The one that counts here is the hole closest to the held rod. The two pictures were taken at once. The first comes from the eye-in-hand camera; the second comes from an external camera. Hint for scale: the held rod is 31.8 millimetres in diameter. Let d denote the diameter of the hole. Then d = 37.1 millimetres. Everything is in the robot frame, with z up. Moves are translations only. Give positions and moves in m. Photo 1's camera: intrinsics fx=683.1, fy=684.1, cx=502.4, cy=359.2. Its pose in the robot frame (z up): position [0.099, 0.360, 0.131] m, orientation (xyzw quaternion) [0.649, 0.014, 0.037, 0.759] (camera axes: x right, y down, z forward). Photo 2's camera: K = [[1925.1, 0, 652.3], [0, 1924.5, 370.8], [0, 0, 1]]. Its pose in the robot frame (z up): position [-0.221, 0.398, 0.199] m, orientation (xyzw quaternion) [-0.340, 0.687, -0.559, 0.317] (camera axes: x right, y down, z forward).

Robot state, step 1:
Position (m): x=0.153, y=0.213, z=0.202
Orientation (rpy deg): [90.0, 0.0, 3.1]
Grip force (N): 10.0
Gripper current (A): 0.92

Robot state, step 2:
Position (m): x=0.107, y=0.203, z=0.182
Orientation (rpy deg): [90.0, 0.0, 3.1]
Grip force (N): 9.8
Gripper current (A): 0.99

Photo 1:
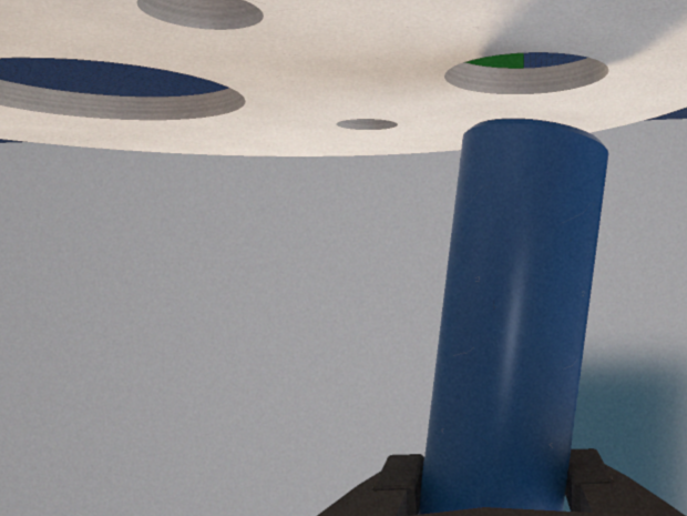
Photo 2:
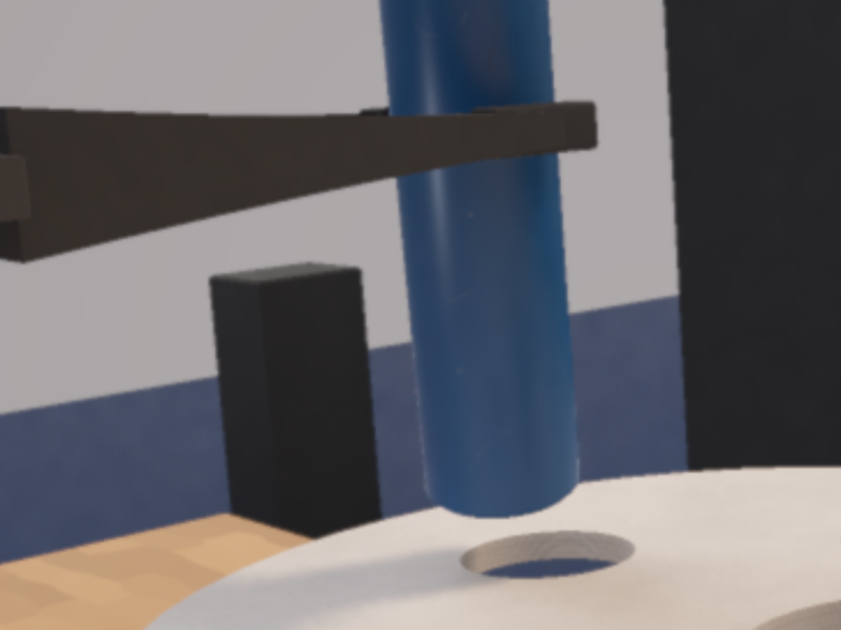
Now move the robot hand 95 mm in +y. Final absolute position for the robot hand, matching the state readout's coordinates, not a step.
x=0.107, y=0.298, z=0.182
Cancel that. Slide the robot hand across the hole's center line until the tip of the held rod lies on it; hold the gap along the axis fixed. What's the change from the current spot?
x=-0.001, y=-0.009, z=0.000
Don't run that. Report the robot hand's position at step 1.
x=0.153, y=0.213, z=0.202
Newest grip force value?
9.8 N
